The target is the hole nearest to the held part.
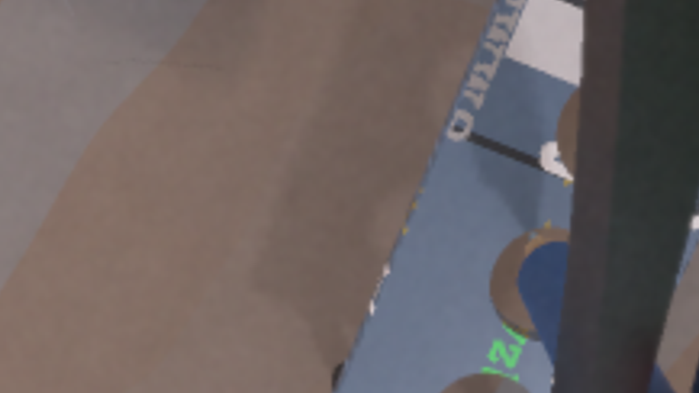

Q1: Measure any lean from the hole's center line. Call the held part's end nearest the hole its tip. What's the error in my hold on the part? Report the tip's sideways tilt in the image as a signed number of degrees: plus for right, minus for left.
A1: -2.4°

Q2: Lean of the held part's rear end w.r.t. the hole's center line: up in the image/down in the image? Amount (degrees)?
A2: down, 0.4 degrees

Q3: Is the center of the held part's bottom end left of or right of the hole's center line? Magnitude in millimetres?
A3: left, 2.5 mm

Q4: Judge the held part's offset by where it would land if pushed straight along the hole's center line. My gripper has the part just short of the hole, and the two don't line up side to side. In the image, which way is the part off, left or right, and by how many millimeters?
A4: Left, 2.5 mm

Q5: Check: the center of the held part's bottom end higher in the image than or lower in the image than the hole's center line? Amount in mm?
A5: higher, 6.8 mm

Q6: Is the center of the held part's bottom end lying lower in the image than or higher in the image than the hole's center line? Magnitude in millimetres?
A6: higher, 6.8 mm
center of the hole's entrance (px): (548, 285)
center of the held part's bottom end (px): (532, 236)
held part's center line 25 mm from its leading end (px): (559, 284)
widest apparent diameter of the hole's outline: 119 px
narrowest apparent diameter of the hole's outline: 112 px
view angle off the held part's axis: 15.7 degrees
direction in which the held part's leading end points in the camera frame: [-0.01, -0.40, 0.92]
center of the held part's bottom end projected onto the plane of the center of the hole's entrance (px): (532, 236)
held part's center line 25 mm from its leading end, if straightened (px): (550, 283)
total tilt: 2.4 degrees
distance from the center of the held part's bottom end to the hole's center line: 7.2 mm
